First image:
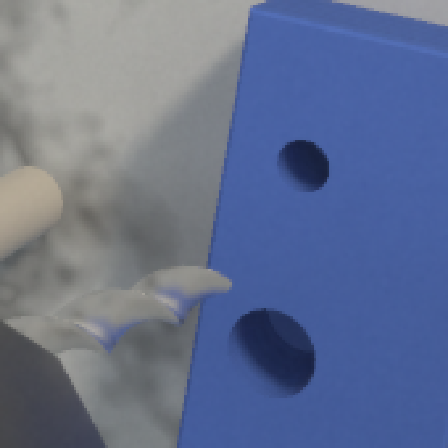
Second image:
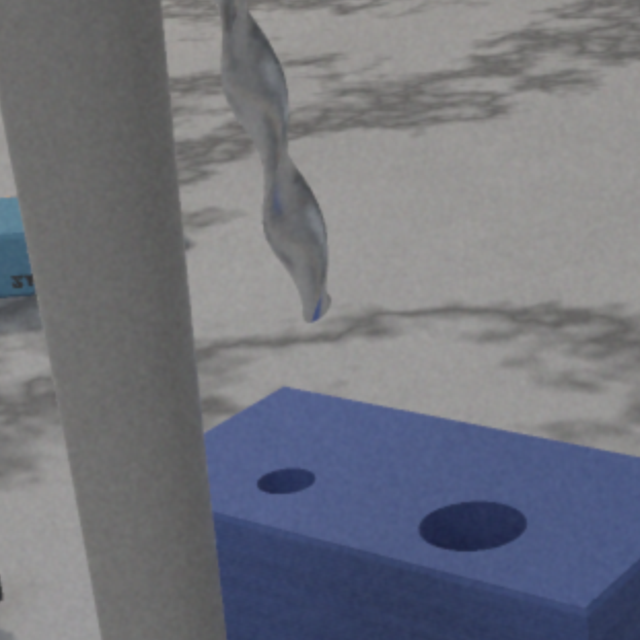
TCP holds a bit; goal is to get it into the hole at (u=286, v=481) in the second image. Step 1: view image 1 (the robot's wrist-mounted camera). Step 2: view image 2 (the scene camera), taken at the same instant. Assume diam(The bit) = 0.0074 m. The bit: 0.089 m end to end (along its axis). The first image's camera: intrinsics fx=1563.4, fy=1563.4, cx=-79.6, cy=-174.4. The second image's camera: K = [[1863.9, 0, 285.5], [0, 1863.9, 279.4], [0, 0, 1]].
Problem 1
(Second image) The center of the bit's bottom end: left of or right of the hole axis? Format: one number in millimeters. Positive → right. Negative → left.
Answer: 6.4

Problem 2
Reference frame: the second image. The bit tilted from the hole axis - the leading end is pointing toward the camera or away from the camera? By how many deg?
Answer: Away, 5.7°

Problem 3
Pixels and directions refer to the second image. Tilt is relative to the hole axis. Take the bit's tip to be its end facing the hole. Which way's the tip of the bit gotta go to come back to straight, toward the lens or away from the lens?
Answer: Toward

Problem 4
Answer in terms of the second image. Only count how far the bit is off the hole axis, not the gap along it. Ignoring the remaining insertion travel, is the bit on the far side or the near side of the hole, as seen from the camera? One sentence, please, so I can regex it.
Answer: It is on the near side.

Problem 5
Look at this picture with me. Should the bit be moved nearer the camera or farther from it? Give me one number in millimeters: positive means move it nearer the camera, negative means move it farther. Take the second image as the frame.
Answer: -10.9 mm

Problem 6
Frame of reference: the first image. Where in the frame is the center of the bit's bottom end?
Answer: (207,284)

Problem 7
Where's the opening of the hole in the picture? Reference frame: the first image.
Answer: (303,166)

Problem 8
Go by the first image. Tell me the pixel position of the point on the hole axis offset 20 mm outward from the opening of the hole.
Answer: (267,195)

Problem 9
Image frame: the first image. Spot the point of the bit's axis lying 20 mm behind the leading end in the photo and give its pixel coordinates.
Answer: (134,310)

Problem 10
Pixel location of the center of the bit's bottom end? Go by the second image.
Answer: (317,308)

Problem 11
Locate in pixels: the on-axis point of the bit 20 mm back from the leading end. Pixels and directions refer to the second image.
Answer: (275,160)

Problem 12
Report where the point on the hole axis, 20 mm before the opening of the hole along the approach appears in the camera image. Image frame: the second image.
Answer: (269,340)

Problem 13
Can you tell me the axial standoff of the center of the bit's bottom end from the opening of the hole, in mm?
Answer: 27.6 mm

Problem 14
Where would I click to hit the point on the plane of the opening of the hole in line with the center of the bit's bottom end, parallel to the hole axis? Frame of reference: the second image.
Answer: (339,511)

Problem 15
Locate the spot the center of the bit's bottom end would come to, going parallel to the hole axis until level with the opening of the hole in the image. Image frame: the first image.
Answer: (262,234)

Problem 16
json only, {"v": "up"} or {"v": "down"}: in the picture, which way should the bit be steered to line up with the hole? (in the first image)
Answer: {"v": "up"}

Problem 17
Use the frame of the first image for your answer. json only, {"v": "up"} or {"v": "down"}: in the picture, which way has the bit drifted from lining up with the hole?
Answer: {"v": "down"}

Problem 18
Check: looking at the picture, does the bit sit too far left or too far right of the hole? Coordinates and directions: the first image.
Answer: Too far left

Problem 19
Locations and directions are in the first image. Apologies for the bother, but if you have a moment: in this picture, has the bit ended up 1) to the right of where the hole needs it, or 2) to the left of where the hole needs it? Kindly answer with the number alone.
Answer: 2
